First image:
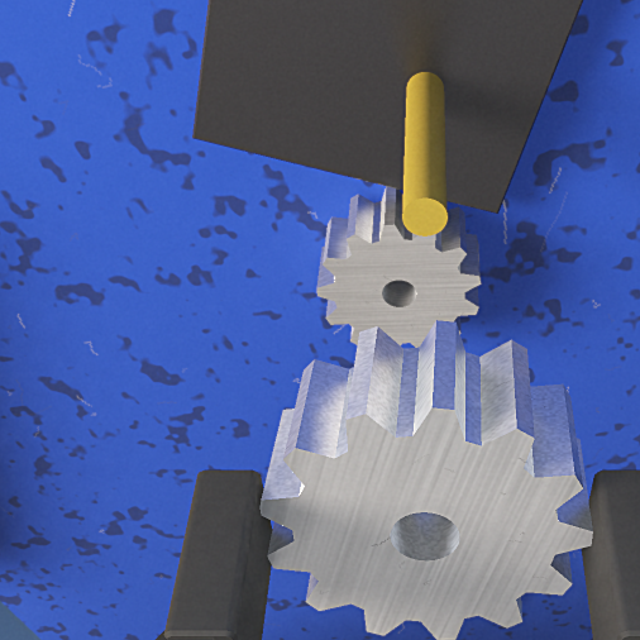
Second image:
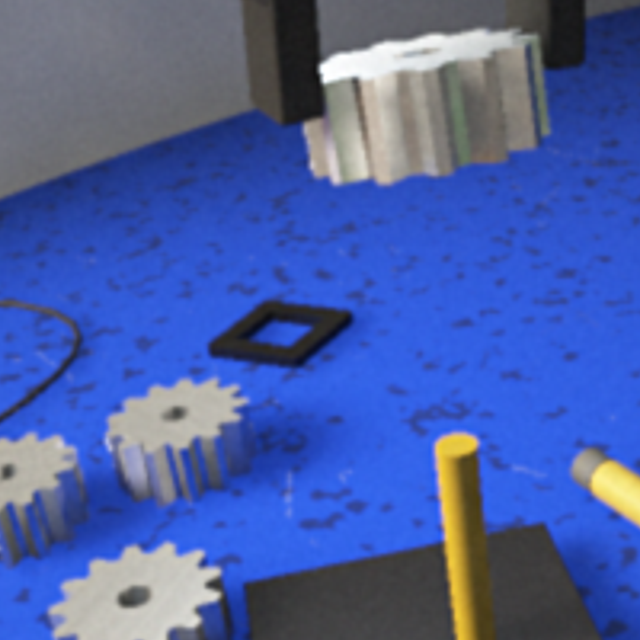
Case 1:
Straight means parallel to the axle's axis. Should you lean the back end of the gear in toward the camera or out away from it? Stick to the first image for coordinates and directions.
away
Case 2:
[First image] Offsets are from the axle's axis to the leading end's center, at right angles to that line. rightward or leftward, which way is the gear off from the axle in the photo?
rightward
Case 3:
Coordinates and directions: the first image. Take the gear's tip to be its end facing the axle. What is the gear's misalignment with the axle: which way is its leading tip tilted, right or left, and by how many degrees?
Right, 2 degrees
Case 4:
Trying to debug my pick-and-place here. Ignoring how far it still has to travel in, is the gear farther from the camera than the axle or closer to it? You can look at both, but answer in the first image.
Closer
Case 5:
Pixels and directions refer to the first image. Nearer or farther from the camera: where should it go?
farther
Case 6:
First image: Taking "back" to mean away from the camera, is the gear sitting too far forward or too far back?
too far forward
